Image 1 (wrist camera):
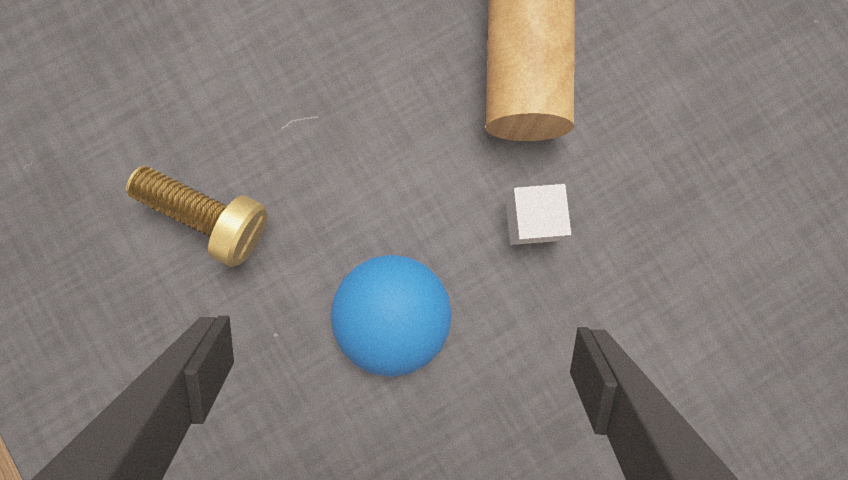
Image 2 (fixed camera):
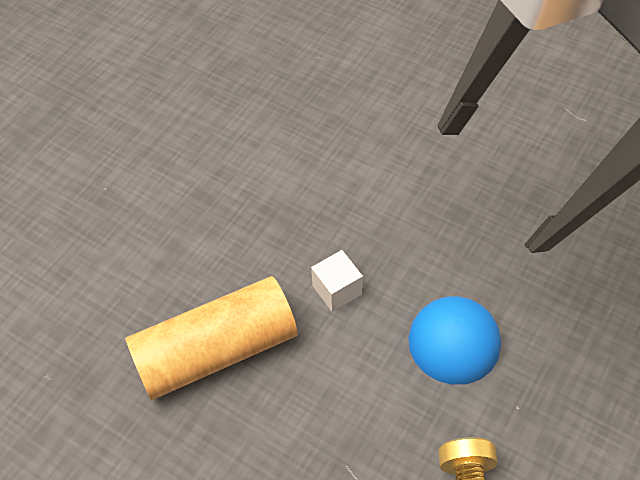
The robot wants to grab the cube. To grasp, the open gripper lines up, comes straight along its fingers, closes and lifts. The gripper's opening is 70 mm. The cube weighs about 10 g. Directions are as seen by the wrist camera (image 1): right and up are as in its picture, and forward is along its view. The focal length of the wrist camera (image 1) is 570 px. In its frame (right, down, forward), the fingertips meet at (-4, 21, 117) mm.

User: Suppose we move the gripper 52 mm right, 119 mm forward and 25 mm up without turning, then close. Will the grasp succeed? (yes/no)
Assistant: no

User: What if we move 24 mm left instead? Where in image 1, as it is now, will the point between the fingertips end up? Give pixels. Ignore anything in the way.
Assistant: (289, 344)

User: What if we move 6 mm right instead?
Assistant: (432, 344)

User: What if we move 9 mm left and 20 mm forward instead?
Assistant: (370, 328)

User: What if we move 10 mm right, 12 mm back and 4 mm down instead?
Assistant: (457, 377)

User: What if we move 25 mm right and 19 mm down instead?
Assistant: (527, 436)

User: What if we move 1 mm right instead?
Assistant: (407, 344)

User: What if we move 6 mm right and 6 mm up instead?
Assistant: (433, 316)
